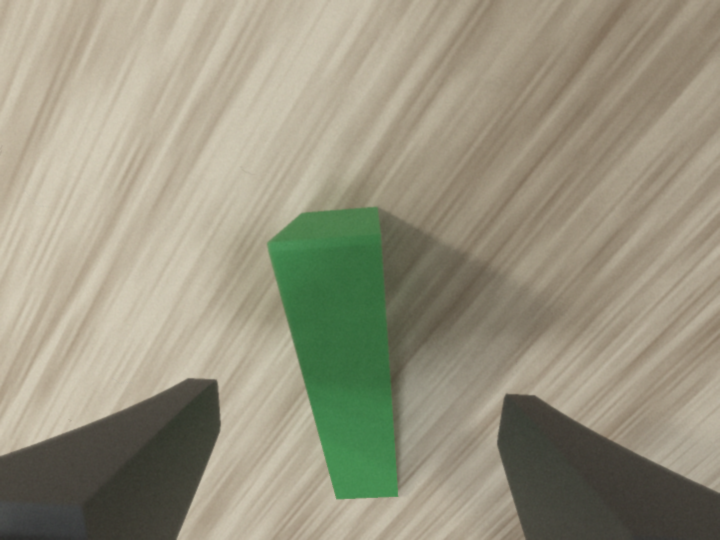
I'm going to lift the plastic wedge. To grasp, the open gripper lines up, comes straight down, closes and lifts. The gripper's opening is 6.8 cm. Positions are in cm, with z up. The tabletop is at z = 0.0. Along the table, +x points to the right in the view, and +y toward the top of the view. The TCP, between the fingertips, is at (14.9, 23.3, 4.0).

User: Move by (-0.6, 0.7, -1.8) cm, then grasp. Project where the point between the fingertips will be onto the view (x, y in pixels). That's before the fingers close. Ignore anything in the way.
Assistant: (341, 348)

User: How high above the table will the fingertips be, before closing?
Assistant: 2.2 cm

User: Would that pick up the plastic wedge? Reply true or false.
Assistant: true
